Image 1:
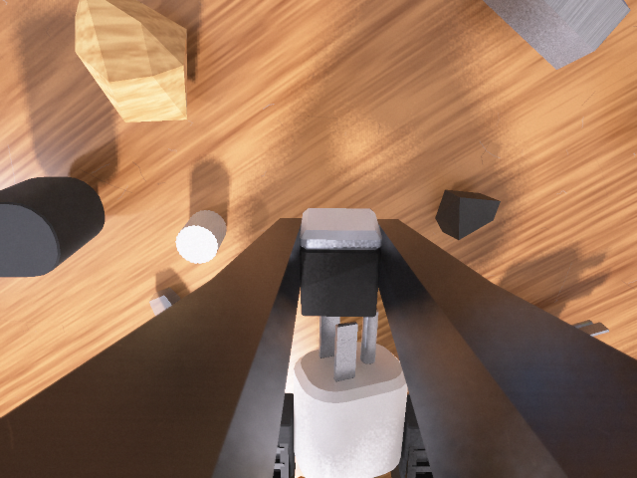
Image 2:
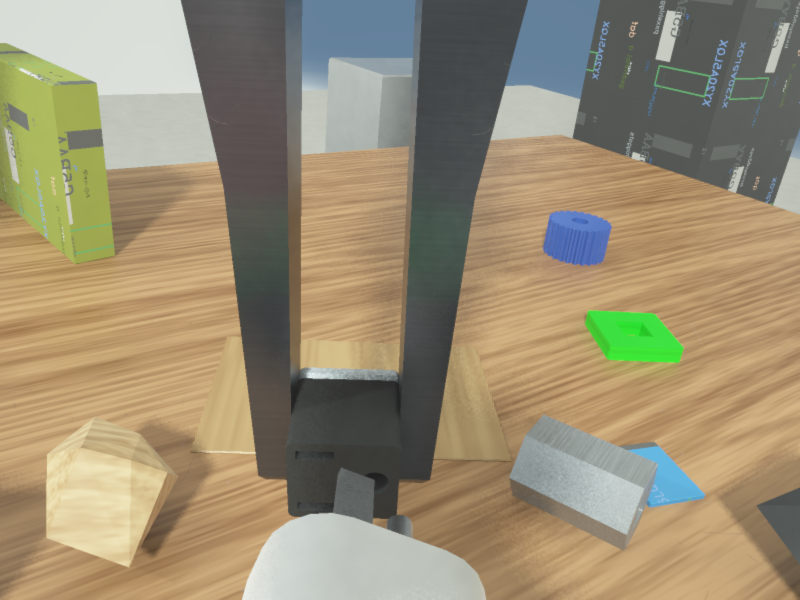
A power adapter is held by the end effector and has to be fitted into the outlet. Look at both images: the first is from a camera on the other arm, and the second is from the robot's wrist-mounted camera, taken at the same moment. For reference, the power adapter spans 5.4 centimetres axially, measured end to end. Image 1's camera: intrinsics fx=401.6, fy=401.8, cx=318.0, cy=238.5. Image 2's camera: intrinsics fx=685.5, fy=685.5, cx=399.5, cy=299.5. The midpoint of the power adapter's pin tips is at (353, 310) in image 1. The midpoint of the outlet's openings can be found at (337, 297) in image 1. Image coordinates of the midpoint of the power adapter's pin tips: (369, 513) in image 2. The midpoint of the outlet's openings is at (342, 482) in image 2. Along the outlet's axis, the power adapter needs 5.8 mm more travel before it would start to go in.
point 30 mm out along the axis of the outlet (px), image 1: (335, 374)
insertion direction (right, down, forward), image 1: [0.00, -0.90, -0.44]
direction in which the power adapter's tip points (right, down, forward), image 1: [0.02, -0.96, -0.29]
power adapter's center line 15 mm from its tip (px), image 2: (366, 573)
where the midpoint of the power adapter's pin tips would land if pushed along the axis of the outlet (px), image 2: (369, 489)
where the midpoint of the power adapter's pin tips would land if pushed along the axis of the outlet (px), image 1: (354, 294)
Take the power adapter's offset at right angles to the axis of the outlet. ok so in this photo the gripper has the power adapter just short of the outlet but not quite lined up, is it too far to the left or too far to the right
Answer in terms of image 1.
too far to the right
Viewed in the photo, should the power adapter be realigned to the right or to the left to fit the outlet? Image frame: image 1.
Left
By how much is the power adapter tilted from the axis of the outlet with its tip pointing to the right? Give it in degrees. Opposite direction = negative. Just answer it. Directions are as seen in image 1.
0
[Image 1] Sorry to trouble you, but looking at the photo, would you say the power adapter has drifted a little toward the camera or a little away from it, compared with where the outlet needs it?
away
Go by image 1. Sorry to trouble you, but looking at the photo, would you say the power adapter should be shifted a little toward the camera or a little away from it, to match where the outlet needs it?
toward
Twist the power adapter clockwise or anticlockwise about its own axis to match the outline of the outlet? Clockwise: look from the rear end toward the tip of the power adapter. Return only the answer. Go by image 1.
anticlockwise
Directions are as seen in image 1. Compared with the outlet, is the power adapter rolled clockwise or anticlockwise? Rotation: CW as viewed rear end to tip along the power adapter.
clockwise
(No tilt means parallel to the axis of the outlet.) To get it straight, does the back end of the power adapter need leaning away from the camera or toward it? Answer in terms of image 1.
Away from the camera
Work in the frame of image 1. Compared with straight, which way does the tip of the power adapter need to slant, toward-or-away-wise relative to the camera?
Toward the camera
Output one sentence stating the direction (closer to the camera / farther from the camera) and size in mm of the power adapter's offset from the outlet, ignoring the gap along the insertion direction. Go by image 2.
The power adapter is 1.4 mm farther from the camera.
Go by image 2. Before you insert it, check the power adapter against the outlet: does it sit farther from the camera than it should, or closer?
Farther
